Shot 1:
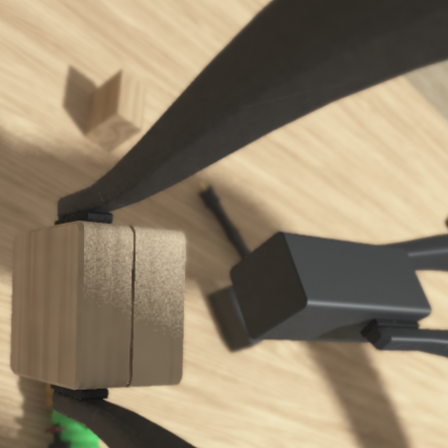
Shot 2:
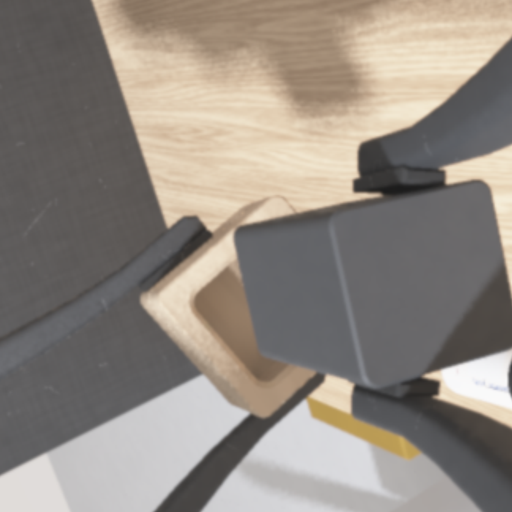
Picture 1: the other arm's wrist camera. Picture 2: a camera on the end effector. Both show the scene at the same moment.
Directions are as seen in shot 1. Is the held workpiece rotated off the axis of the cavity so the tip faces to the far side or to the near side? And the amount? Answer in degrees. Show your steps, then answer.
Tip at (264, 286)
30 mm back along its center line: (348, 293)
If it were straight, that would be at (347, 290)
The difference has a component of 0.7 px to the near side
At about 3.18 px/mm, that's 0.7 / 3.18 = 0.2 mm
Its rear end leans asin(0.2 / 30) = 0° that way
So: 0°

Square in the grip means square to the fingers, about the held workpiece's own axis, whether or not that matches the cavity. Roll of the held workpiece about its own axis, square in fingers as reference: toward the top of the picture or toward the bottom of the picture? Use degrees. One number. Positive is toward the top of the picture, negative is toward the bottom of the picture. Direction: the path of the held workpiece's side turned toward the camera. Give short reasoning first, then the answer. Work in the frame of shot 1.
Across its tip, its midline runs from (252, 251) to (276, 323)
Square in the fingers, that would run from (246, 257) to (283, 317)
So it's rolled about 15° toward the bottom of the picture
So: -15

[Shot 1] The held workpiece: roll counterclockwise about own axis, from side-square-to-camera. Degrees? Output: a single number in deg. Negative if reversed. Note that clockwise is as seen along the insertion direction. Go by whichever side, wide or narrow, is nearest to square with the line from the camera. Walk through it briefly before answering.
Across its tip, its midline runs from (252, 251) to (276, 323)
Square to the camera, that would run from (268, 245) to (260, 326)
So it's rolled about 32° clockwise
So: -32

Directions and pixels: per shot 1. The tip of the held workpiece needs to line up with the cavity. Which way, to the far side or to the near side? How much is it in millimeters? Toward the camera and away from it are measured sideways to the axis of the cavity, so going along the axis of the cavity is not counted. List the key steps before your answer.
Shot 1: tip at (264, 286), cavity at (140, 306)
Shot 2: tip at (308, 279), cavity at (271, 306)
Let g be the gap along the axis, d the offset away from shot 1's camera, and s the offset downward in shot 1
s ≈ -5.7 mm
In shot 1 it looks 29.7 mm out along the axis: 0.82 g - 0.57 d - 0.01 s = 29.7
In shot 2 it looks 5.6 mm out along the axis: 0.25 g + 0.7 d + 0.67 s = 5.6
Solving: g = 36.5 mm, d = 0.4 mm
So: near side, 0.4 mm

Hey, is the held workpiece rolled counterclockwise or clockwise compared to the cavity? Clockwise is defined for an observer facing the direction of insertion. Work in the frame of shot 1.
clockwise

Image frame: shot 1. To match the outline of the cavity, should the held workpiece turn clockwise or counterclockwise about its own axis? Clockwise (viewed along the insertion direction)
counterclockwise

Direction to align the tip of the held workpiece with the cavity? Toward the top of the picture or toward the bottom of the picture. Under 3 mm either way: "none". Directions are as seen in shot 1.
down

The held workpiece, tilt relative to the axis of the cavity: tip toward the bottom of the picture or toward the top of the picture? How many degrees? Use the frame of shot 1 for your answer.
up, 1°
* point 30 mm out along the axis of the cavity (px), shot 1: (244, 309)
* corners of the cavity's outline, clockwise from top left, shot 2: (188, 300), (276, 223), (349, 311), (265, 388)
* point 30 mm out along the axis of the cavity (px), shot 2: (318, 307)
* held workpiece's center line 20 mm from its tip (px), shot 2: (352, 280)
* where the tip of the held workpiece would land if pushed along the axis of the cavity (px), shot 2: (252, 282)
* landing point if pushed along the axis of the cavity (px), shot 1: (141, 280)

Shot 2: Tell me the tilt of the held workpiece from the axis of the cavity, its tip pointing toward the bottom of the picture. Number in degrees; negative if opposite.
-1

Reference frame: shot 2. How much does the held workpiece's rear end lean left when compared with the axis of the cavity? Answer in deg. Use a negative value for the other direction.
-1
